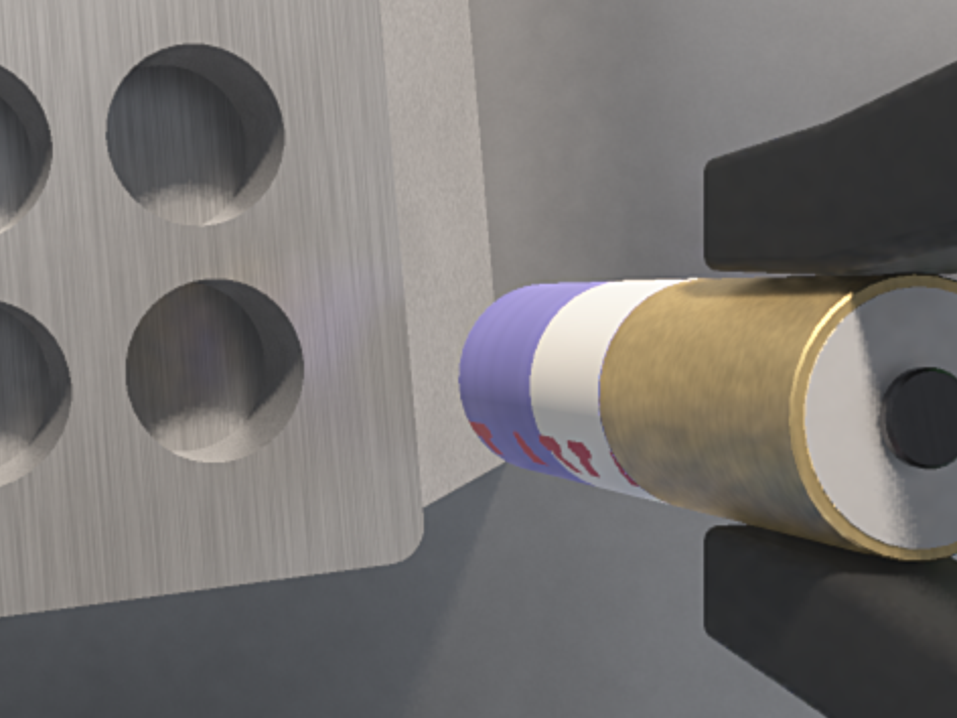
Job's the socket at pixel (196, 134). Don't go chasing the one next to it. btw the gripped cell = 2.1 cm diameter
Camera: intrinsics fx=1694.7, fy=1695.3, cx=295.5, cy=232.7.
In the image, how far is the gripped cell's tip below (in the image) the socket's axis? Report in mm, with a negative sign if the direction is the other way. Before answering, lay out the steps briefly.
Tip at (545, 377), socket at (196, 134)
Gap along the axis ≈ 20.8 mm
Pushed straight in, it lands at (475, 371)
Its miss has a component of 269.0 px down in the image
Scale that way ≈ 8.22 px/mm
Offset = 269.0 / 8.22 = 32.7 mm
Answer: 32.7
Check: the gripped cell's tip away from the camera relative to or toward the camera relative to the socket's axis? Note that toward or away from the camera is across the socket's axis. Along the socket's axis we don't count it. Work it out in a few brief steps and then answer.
Tip at (545, 377), socket at (196, 134)
Gap along the axis ≈ 20.8 mm
Pushed straight in, it lands at (475, 371)
Its miss has a component of 248.4 px away from the camera
Scale that way ≈ 7.83 px/mm
Offset = 248.4 / 7.83 = 31.7 mm
Answer: Away
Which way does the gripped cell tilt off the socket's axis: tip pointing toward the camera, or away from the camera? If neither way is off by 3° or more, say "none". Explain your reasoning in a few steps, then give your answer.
If it were straight, the gripped cell would be seen about 25° from end-on
It's seen about 23° from end-on
Its rear end leans 25 - 23 = 2° toward the camera, so its tip points away from the camera
Answer: none
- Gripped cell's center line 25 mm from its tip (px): (644, 387)
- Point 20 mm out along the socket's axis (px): (237, 114)
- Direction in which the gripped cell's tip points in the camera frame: [-0.25, 0.04, 0.97]
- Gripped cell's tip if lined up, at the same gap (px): (239, 114)
